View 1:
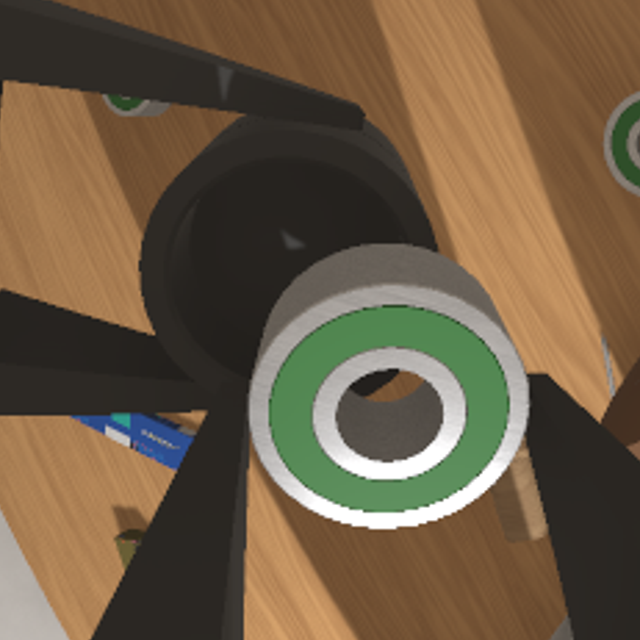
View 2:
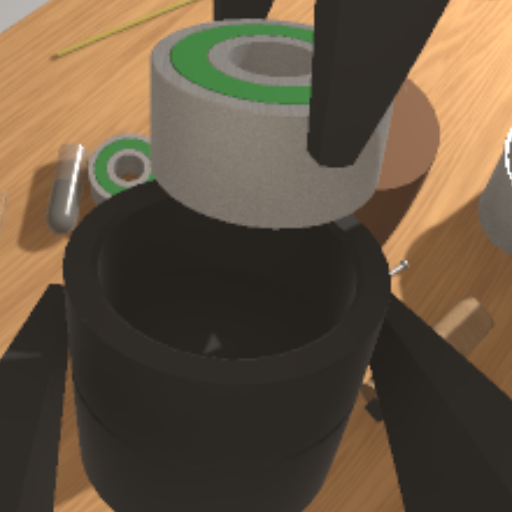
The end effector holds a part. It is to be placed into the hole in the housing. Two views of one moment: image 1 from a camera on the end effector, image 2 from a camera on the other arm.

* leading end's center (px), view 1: (384, 360)
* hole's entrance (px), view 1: (288, 281)
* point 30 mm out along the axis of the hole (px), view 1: (273, 356)
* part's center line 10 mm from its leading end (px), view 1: (386, 388)
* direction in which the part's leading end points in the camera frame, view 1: [0.05, -0.19, 0.98]
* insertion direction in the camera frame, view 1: [0.04, -0.19, 0.98]
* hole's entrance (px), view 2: (228, 258)
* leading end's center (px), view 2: (264, 159)
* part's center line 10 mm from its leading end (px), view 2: (270, 108)
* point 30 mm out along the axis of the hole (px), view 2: (244, 84)
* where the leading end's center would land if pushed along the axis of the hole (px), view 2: (260, 194)
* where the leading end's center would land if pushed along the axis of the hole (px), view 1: (382, 342)
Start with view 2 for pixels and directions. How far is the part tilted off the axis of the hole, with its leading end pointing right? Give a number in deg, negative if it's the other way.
0
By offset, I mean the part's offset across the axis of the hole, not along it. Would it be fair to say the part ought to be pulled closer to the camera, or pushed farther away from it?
pulled
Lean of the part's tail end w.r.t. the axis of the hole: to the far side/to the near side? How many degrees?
near side, 1 degree
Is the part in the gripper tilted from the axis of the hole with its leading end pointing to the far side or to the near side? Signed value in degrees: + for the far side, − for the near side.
1
